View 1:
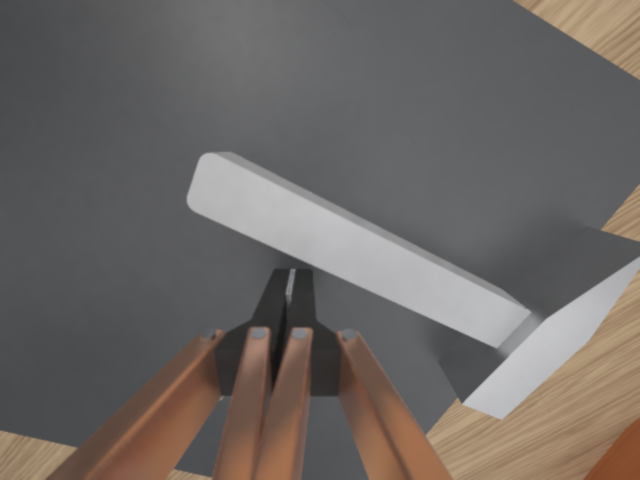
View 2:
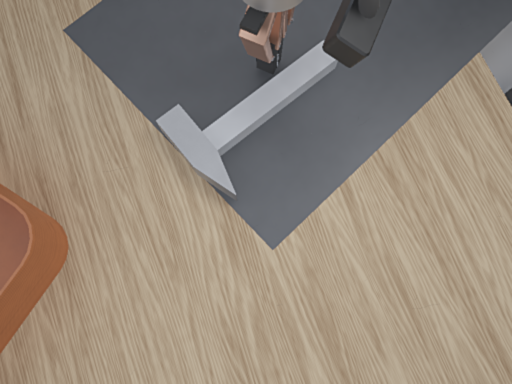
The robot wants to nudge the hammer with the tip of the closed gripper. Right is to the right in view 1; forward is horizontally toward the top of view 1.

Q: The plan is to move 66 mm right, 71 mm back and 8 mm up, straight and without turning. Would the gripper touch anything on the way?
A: No.

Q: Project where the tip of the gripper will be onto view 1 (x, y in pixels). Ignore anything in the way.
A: [412, 401]

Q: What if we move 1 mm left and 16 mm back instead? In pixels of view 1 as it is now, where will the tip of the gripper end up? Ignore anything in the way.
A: [292, 313]

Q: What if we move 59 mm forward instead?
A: [288, 161]
